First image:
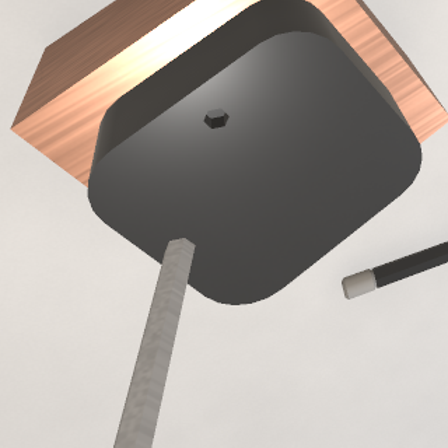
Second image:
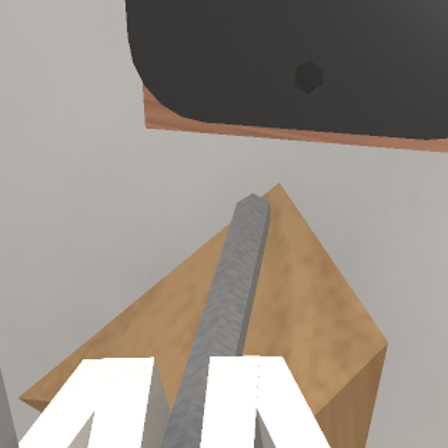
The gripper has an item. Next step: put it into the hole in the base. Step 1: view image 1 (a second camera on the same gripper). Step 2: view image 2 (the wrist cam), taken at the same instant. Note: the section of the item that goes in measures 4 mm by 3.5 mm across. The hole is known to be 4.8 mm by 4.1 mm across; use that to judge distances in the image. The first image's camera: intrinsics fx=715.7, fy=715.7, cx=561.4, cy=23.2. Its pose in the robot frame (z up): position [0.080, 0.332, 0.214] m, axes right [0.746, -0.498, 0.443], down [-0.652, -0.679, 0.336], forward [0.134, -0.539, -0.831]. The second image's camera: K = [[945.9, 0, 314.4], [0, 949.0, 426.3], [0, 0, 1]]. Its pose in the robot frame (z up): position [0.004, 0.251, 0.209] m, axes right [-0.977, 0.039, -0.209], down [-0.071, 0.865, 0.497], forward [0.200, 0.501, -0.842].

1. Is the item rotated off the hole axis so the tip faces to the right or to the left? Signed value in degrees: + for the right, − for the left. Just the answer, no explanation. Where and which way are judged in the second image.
-10
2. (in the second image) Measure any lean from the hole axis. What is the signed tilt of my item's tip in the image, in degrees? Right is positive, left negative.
-10°
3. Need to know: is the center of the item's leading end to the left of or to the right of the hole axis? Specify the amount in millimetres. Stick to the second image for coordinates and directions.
3.6 mm right
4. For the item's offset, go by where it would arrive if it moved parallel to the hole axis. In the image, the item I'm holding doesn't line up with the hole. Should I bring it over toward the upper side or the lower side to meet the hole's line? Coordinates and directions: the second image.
upper
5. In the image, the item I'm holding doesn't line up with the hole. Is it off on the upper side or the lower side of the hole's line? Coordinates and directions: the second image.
lower
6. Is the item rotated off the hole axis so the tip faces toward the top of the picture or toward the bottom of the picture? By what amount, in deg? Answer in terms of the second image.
1 degree up
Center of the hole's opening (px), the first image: (216, 118)
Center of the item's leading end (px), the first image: (180, 247)
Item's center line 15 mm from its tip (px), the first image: (160, 329)
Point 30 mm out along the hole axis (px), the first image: (223, 199)
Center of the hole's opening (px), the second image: (309, 77)
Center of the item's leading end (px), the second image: (254, 210)
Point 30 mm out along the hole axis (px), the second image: (254, 126)
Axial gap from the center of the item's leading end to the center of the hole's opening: 44.0 mm
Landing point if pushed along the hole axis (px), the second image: (333, 117)
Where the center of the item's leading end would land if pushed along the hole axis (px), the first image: (180, 113)
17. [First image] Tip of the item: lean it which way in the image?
Left
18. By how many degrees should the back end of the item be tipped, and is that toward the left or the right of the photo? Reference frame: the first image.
9°, toward the right.
